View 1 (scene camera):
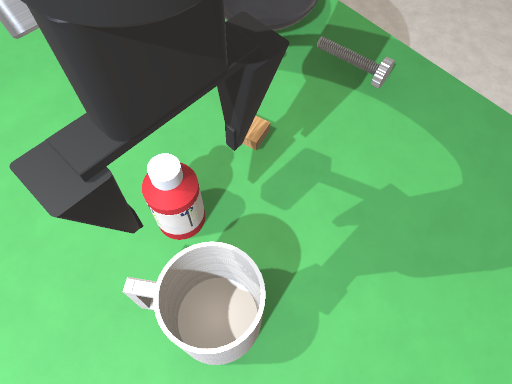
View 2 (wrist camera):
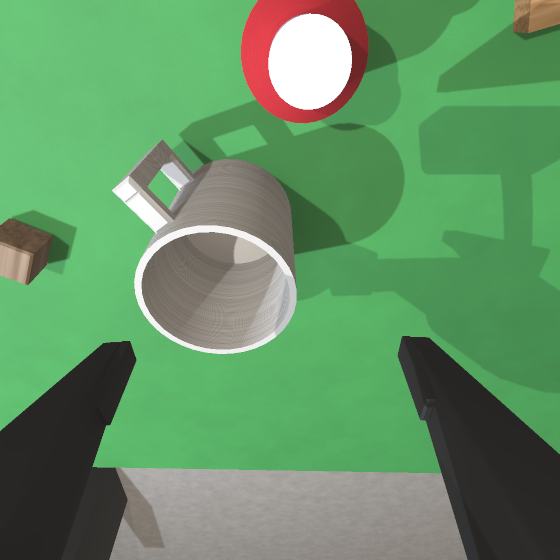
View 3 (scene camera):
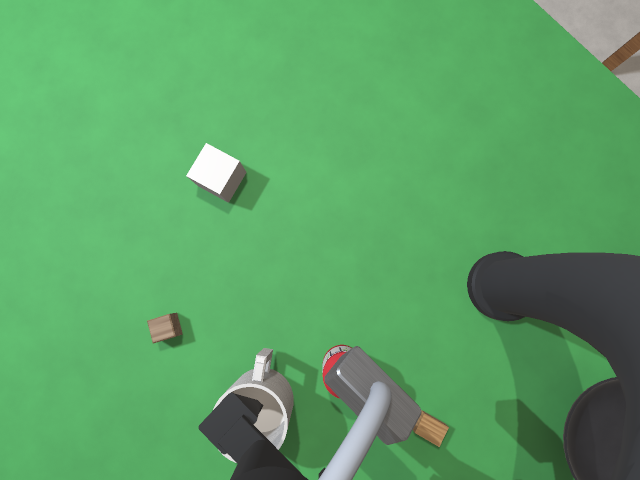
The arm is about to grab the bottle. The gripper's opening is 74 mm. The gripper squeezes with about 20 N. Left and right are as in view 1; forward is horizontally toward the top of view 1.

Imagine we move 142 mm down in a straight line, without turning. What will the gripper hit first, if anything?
The mug
